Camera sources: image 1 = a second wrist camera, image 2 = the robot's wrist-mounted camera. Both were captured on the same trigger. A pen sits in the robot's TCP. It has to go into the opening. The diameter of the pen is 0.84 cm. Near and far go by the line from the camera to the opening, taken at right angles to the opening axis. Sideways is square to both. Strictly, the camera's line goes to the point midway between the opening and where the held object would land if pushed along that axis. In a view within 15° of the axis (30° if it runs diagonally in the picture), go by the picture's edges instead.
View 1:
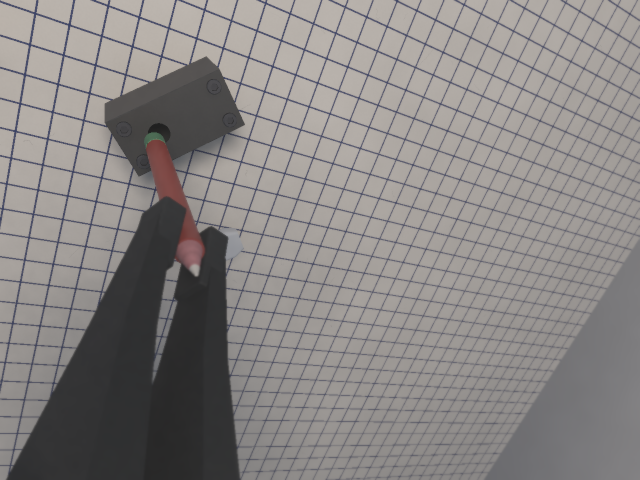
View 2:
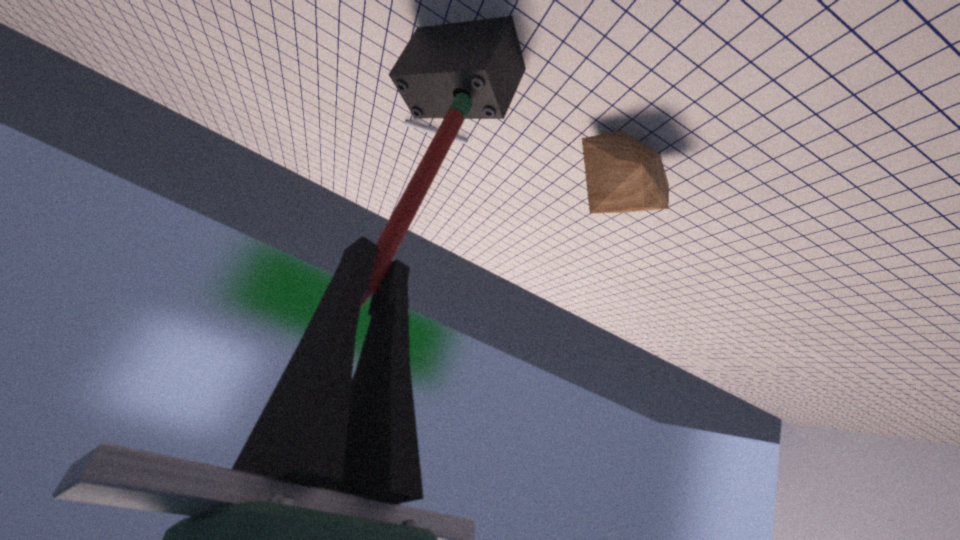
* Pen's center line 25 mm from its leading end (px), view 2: (443, 139)
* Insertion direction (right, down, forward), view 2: [0.35, -0.87, 0.34]
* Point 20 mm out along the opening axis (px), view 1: (163, 147)
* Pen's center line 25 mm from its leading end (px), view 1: (160, 160)
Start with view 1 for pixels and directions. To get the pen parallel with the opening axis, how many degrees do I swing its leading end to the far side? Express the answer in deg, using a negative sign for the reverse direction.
1
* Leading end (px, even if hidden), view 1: (154, 141)
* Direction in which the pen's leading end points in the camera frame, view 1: [-0.36, -0.46, 0.81]
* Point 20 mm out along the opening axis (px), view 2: (445, 128)
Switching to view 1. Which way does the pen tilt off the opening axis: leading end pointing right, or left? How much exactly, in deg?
Left, 1°
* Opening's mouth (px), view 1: (159, 133)
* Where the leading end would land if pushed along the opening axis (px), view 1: (153, 139)
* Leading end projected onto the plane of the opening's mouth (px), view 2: (467, 94)
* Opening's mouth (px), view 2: (462, 96)
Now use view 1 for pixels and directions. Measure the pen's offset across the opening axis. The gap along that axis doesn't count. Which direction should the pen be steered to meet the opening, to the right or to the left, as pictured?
It should be steered to the right.
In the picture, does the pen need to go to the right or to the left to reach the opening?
It needs to go to the right.
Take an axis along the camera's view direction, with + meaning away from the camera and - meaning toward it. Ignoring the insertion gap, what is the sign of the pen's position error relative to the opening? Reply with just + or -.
+
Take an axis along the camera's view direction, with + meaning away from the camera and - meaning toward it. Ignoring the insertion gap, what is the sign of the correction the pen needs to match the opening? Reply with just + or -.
-
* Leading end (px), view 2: (464, 99)
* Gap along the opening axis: 3.0 mm
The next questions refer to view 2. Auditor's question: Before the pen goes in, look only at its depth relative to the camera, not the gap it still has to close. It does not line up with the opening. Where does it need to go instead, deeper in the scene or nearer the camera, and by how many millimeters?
Deeper in the scene, 2.9 mm
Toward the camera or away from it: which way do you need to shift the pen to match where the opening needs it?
Away
